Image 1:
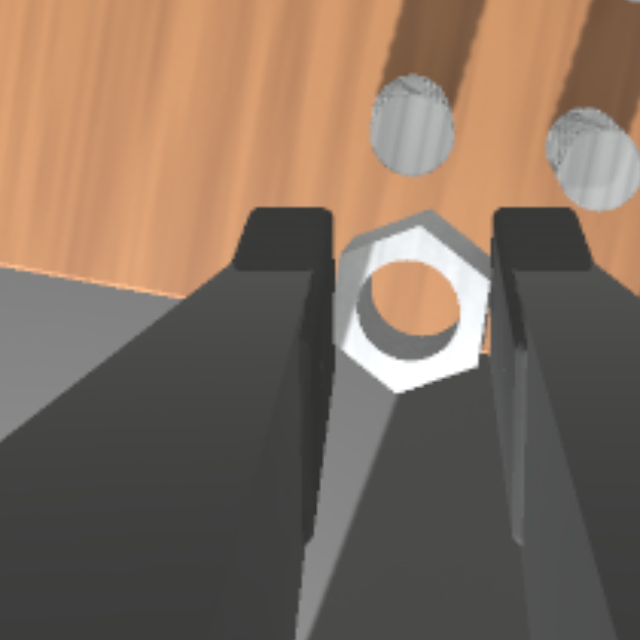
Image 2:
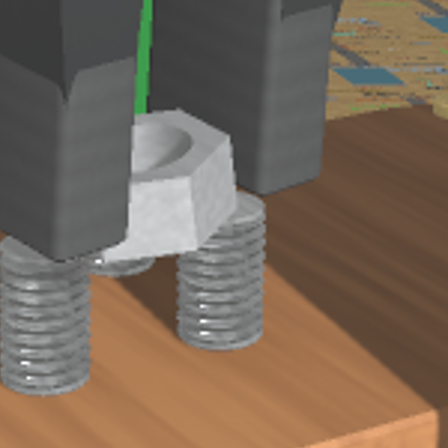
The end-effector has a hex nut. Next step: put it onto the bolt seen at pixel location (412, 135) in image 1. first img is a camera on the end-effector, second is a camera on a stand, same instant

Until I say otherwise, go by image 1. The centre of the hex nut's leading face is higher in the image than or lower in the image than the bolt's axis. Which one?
Lower
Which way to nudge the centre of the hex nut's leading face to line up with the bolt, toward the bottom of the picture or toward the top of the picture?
Up
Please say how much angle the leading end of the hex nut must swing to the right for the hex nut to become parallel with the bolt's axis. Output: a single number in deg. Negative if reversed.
-9
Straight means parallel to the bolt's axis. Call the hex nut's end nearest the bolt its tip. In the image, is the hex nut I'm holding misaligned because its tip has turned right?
Yes
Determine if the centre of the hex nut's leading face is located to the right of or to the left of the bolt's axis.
Right
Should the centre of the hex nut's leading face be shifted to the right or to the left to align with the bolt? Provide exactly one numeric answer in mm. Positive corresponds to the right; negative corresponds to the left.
-0.6
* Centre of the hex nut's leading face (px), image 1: (419, 288)
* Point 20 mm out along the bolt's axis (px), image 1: (413, 181)
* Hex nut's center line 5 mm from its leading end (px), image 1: (411, 304)
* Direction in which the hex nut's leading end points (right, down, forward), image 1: [0.15, -0.14, 0.98]
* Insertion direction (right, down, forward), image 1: [0.00, -0.15, 0.99]
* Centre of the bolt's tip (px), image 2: (44, 243)
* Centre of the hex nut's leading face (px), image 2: (147, 222)
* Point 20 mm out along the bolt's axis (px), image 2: (42, 18)
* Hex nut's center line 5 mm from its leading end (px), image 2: (140, 167)
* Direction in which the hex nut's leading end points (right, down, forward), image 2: [0.07, 0.92, 0.39]
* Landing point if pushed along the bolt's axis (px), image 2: (147, 285)
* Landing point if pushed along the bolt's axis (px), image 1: (419, 271)
